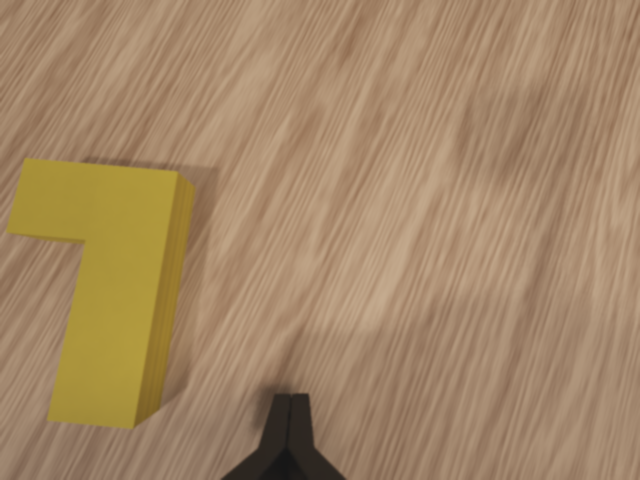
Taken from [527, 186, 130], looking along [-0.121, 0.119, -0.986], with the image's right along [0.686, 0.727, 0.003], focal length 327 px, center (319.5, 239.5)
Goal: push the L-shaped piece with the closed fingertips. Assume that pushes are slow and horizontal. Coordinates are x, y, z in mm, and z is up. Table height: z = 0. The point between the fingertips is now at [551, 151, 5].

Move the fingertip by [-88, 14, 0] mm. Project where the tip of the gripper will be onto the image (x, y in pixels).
[166, 213]

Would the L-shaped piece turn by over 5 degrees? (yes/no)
yes
